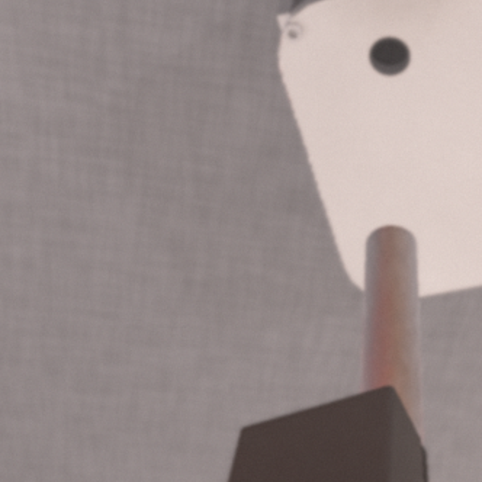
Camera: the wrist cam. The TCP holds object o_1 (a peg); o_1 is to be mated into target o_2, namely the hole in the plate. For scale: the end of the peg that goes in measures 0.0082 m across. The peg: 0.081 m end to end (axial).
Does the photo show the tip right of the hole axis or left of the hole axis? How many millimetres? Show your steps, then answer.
Tip at (391, 245), hole at (389, 56)
Gap along the axis ≈ 71.2 mm
Pushed straight in, it lands at (385, 58)
Its miss has a component of 5.0 px left
Scale that way ≈ 4.49 px/mm
Offset = 5.0 / 4.49 = 1.1 mm
So: Left, 1.1 mm
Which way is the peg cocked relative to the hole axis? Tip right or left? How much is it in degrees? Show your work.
Tip at (391, 245)
20 mm back along its center line: (391, 332)
If it were straight, that would be at (394, 329)
The difference has a component of 3.3 px left
At about 7.11 px/mm, that's 3.3 / 7.11 = 0.5 mm
Its rear end leans asin(0.5 / 20) = 1° that way, so its tip points right
So: Right, 1°
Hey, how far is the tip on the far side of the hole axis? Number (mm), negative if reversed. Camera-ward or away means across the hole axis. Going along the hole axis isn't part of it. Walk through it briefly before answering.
Tip at (391, 245), hole at (389, 56)
Gap along the axis ≈ 71.2 mm
Pushed straight in, it lands at (385, 58)
Its miss has a component of 2.0 px away from the camera
Scale that way ≈ 4.19 px/mm
Offset = 2.0 / 4.19 = 0.5 mm
So: 0.5
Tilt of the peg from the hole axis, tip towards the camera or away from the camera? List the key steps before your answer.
If it were straight, the peg would be seen about 36° from end-on
It's seen about 38° from end-on
Its rear end leans 38 - 36 = 2° away from the camera, so its tip points towards the camera
So: Towards
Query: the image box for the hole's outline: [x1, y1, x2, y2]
[368, 36, 410, 76]
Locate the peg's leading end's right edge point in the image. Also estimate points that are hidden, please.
(417, 245)
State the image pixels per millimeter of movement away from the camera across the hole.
4.2
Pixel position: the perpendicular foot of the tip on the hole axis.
(398, 243)
